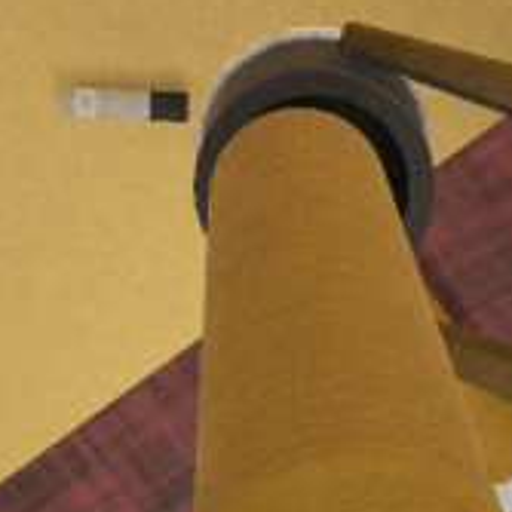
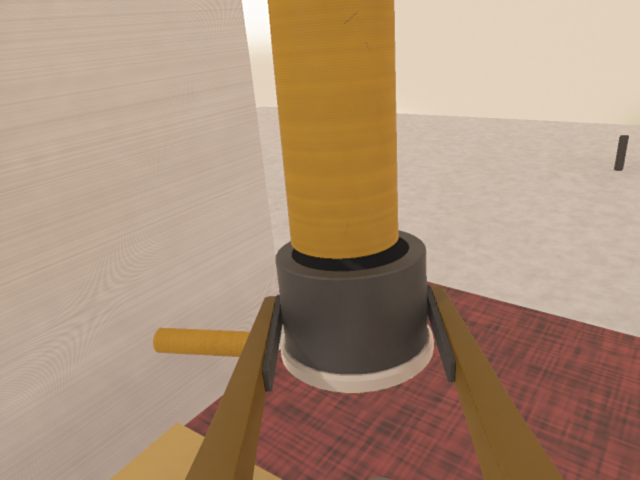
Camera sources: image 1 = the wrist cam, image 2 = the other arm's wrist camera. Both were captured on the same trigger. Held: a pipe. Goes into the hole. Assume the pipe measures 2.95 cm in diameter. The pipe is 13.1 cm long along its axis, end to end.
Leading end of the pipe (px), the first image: [297, 196]
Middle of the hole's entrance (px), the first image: [314, 189]
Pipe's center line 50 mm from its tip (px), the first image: [312, 297]
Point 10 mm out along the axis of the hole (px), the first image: [314, 206]
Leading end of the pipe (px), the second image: [344, 237]
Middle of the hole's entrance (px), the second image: [349, 248]
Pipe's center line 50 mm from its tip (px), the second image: [333, 41]
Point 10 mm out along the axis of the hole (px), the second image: [347, 213]
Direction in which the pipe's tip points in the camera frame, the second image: [0.07, 0.93, 0.35]
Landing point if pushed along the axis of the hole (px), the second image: [344, 246]
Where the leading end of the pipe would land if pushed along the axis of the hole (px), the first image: [297, 191]
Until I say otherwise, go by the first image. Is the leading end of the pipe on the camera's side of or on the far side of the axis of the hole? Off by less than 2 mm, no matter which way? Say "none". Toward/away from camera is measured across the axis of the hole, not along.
none
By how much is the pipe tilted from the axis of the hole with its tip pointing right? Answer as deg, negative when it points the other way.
-2
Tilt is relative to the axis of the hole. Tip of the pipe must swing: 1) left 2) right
2
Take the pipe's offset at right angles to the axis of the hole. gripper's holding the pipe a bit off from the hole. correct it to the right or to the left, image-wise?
to the right
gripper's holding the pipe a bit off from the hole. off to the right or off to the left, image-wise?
to the left
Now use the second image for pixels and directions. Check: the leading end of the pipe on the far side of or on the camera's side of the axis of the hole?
Far side
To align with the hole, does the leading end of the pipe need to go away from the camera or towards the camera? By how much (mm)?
Towards, 2.4 mm
